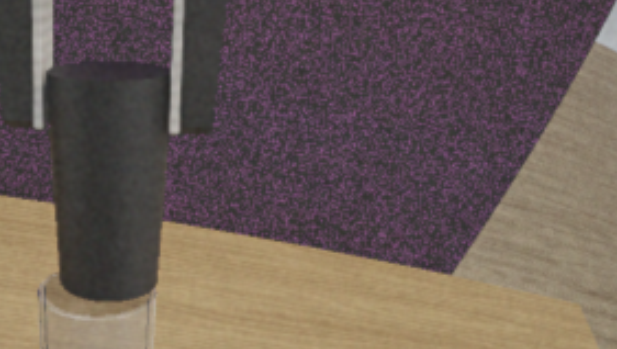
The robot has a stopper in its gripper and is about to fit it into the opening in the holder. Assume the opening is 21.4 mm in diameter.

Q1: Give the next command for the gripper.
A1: Shift the stopper 2.3 mm to the left. Then slide it straight in.

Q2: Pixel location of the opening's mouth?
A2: [97, 289]

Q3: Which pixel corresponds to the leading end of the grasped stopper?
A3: [108, 278]

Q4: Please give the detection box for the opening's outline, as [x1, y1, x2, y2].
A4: [43, 266, 150, 315]

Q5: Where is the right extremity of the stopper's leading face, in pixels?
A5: [157, 278]

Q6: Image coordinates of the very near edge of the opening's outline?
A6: [96, 315]

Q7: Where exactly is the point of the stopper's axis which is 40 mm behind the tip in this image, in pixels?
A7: [109, 78]

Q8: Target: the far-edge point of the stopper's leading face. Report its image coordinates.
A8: [108, 258]

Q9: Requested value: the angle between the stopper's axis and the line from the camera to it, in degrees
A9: 63°

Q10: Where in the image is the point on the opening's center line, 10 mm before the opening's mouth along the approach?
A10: [97, 243]

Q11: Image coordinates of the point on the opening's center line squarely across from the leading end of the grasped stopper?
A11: [97, 279]

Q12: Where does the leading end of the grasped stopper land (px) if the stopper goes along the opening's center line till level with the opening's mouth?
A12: [108, 288]
